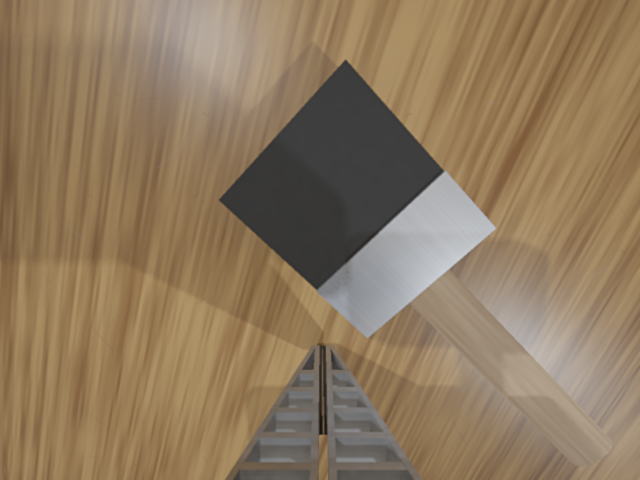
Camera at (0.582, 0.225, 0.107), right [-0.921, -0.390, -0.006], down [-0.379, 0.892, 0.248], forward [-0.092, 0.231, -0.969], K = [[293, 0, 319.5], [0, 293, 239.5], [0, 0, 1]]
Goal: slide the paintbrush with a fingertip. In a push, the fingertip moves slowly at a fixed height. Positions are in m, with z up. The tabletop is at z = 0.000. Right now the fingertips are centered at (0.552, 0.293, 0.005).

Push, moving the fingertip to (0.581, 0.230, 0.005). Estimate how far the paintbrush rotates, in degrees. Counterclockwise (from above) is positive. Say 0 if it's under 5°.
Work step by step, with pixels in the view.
The push goes from (322, 354) to (319, 180).
In the view, it goes mostly up.
The center of mass is at (417, 273).
The push's line passes left of the center of mass.
Pushing up, left of the center of mass, turns it clockwise.
Answer: -18

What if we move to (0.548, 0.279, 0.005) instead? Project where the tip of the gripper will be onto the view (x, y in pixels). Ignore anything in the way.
(346, 331)

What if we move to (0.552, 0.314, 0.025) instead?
(299, 438)

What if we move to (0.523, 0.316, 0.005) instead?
(364, 421)

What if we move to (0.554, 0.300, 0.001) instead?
(311, 360)
